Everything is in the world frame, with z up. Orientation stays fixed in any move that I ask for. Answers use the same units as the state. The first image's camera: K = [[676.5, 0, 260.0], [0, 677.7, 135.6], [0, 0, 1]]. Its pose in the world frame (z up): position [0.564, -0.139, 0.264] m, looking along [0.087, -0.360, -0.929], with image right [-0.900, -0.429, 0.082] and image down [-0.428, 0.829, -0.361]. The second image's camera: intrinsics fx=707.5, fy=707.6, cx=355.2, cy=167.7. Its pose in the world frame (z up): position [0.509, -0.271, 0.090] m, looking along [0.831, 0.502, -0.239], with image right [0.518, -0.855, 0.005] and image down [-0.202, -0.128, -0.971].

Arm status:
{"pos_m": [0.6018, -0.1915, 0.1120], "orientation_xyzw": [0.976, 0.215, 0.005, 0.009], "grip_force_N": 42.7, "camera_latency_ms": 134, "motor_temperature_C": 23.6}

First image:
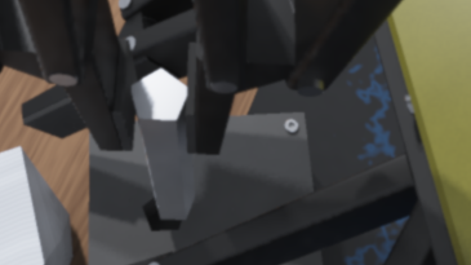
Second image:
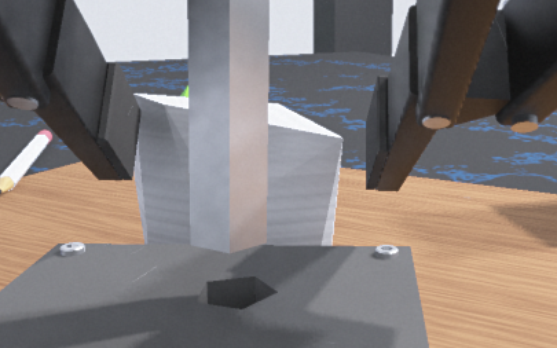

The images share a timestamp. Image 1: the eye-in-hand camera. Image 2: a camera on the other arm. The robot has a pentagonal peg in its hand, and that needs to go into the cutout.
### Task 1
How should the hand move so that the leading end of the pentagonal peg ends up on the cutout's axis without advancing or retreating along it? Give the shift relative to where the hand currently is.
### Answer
[0.0034, 0.0018, 0.0000]
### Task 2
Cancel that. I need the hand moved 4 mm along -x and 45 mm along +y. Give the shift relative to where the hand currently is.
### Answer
[-0.0040, 0.0450, 0.0000]
